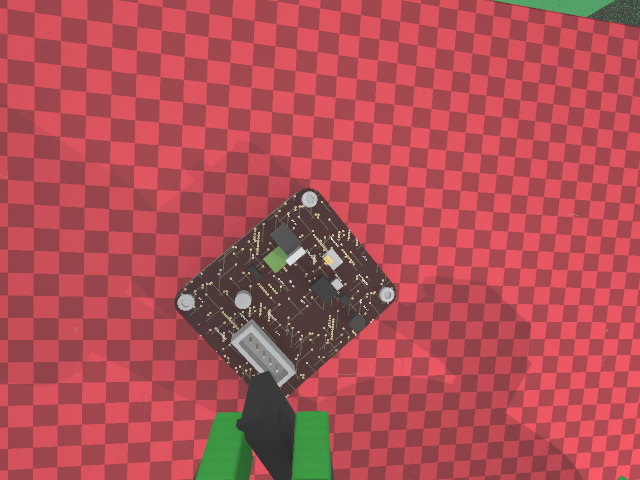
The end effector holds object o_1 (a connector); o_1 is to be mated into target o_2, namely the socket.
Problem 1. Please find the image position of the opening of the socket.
(263, 358)
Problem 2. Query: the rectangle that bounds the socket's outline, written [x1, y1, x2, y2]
[237, 331, 289, 384]
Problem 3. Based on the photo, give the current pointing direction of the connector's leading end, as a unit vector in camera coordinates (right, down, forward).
[-0.01, -0.37, 0.93]
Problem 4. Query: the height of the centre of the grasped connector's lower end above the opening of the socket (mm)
32.9 mm
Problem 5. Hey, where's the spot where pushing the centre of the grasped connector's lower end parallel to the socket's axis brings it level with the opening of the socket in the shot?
(272, 358)
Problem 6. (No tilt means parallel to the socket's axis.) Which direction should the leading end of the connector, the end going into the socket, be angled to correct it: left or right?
left
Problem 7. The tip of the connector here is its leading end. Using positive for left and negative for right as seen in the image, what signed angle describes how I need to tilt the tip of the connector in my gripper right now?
9°
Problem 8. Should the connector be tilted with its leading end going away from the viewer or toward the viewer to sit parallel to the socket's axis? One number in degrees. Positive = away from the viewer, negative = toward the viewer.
17
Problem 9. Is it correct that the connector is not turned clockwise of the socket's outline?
No
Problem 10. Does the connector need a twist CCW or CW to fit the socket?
It needs a 15° twist CCW.
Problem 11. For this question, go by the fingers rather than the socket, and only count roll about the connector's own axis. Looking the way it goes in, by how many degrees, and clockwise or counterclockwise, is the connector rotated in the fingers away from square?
It's rotated 23° counterclockwise away from square.
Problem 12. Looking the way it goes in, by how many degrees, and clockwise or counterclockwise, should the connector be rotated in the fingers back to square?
It should be rotated 23° clockwise back to square.
